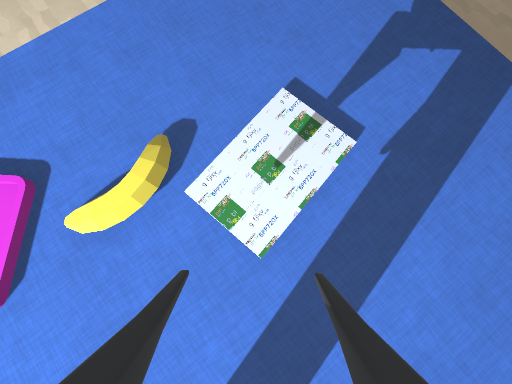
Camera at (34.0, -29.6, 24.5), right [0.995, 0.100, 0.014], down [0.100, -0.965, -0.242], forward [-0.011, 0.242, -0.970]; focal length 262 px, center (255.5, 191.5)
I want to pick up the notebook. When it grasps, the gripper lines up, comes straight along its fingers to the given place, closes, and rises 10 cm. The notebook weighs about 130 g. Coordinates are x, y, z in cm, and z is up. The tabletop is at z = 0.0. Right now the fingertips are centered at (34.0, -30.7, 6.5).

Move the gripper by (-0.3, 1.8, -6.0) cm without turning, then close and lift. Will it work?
No.

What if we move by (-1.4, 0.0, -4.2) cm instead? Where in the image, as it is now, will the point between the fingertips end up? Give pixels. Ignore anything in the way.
(234, 269)

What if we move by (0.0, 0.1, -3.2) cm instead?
(251, 270)

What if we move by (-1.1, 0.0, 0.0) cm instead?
(235, 272)

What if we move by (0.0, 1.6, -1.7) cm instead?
(254, 249)
